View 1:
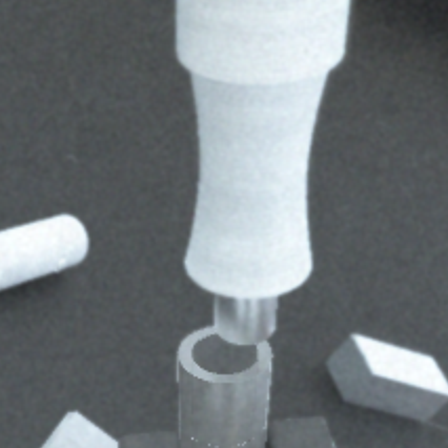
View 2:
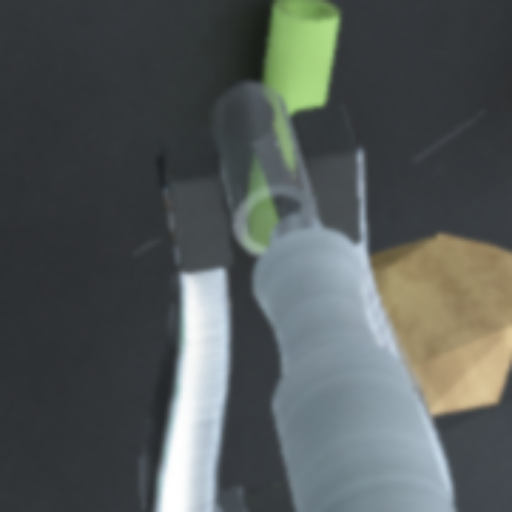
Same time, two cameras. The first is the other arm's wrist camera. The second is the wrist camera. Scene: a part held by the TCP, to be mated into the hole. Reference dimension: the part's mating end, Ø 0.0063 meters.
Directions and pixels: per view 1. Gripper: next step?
Shift the part 1.9 mm to the left. Then push it straight in.
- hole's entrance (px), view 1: [224, 353]
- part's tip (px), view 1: [244, 327]
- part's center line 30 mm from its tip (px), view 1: [259, 46]
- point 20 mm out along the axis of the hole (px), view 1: [230, 187]
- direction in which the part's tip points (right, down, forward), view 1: [0.06, 0.74, 0.67]
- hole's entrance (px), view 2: [275, 221]
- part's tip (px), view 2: [296, 235]
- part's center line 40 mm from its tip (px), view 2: [361, 465]
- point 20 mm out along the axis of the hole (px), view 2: [302, 324]
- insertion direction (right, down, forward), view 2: [-0.11, -0.72, 0.69]
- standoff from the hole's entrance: 3.3 mm
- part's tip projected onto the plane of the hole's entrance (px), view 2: [292, 220]
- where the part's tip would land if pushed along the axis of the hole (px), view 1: [243, 352]
